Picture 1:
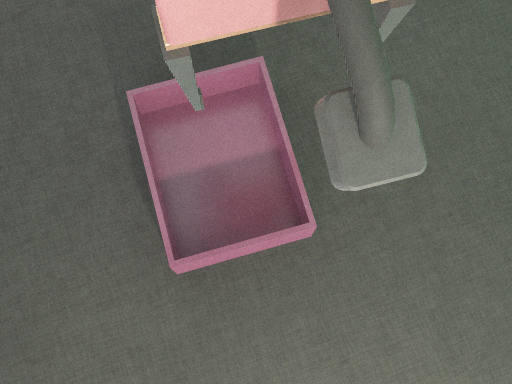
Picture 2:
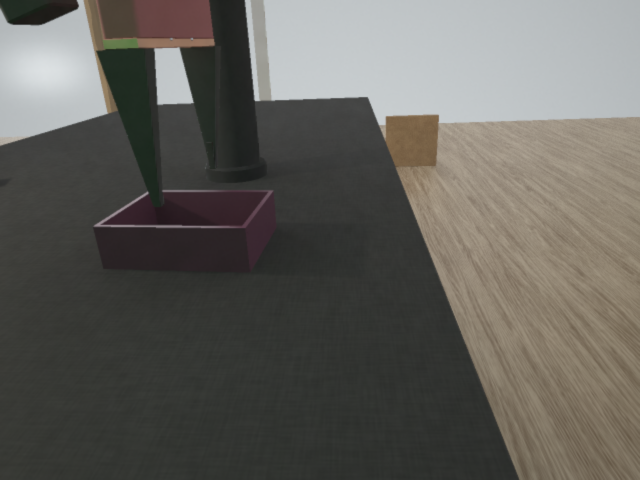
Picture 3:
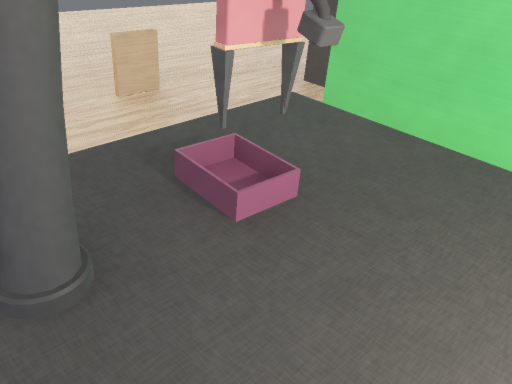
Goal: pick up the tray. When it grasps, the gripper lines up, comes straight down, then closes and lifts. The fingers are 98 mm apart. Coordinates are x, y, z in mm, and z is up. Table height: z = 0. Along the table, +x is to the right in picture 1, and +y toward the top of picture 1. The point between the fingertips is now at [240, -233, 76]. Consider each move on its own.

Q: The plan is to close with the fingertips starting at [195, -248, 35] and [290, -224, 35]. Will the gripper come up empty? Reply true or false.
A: false

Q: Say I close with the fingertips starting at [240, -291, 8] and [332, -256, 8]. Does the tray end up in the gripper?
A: Yes

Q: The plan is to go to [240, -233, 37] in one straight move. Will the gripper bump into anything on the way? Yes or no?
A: No

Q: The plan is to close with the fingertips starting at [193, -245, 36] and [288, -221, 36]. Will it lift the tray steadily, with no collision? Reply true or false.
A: true

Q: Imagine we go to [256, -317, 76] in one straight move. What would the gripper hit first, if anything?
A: Nothing

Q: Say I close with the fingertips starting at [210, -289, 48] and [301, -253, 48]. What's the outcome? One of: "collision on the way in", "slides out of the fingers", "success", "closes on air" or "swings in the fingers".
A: closes on air

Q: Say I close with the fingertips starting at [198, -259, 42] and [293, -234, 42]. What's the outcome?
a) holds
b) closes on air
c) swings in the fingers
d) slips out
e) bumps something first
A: b

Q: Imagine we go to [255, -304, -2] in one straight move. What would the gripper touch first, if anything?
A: The tray

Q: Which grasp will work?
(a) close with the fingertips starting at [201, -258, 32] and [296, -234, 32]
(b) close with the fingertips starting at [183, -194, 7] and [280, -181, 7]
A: (a)

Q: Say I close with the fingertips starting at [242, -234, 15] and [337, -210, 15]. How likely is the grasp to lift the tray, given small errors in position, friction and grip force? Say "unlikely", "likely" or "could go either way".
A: could go either way
